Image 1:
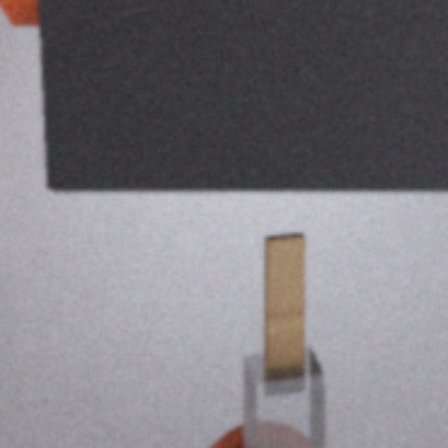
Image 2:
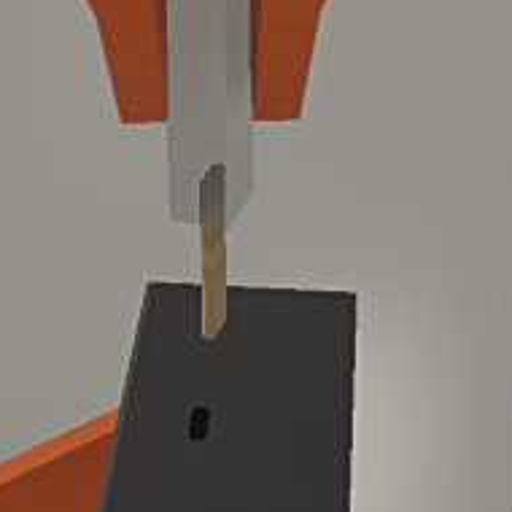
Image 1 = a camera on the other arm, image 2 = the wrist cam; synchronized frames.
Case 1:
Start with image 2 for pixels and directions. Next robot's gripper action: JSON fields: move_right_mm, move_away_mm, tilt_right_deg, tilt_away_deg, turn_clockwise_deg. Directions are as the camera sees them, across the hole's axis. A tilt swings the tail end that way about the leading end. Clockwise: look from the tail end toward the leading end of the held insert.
{"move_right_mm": -1.7, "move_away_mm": -3.9, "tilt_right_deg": 0, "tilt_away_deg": 0, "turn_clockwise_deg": -15}
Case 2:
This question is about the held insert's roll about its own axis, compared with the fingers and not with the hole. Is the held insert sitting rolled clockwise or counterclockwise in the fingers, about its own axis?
Clockwise
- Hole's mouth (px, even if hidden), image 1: (242, 160)
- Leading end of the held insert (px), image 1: (284, 236)
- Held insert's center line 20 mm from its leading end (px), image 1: (284, 418)
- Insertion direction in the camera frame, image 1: [0.00, -0.96, -0.28]
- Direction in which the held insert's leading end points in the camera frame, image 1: [0.00, -0.96, -0.28]
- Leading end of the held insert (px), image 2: (214, 326)
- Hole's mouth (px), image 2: (199, 423)
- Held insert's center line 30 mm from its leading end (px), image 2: (209, 46)
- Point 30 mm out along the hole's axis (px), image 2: (191, 155)
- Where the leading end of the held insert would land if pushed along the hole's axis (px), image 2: (216, 395)
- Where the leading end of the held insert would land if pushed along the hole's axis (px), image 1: (285, 155)
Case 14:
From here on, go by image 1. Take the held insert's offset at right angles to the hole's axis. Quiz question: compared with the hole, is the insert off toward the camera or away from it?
Away from it
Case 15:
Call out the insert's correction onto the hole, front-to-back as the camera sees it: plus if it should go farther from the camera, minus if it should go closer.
-1 mm
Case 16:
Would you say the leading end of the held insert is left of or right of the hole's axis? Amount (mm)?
Right, 4 mm
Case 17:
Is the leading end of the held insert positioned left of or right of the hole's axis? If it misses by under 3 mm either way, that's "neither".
Right
